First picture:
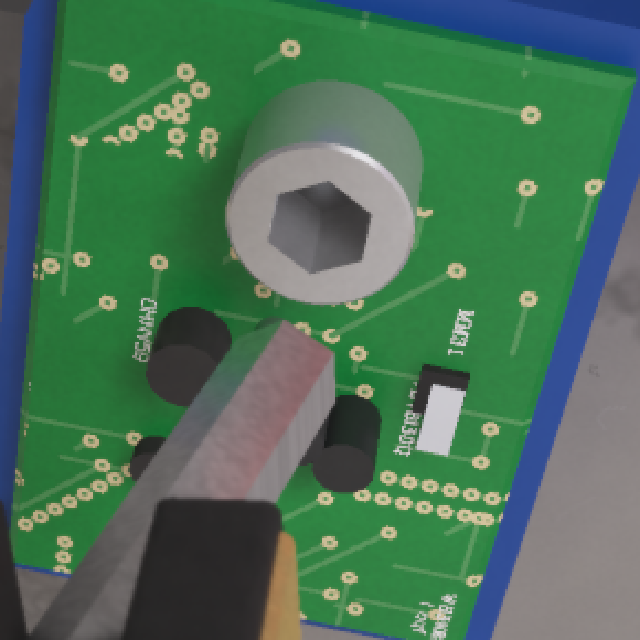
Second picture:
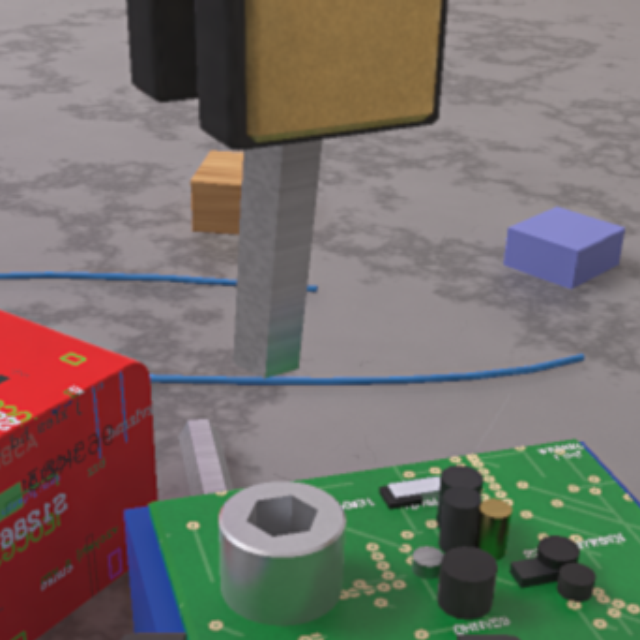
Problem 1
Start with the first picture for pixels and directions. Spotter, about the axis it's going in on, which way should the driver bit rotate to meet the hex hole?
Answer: Clockwise
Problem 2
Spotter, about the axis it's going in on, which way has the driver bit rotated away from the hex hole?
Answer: Counterclockwise
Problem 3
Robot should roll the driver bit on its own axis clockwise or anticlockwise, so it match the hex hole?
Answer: clockwise
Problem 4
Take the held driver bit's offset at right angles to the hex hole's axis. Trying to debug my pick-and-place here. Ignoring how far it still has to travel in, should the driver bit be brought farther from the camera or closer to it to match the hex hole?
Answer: Farther
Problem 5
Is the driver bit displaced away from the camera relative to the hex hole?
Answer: No
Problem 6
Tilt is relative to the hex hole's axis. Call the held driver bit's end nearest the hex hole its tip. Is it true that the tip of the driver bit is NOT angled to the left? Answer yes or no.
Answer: yes
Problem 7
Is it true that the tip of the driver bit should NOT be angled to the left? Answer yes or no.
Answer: no
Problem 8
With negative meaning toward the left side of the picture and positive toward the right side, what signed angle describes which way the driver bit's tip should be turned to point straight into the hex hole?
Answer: -13°
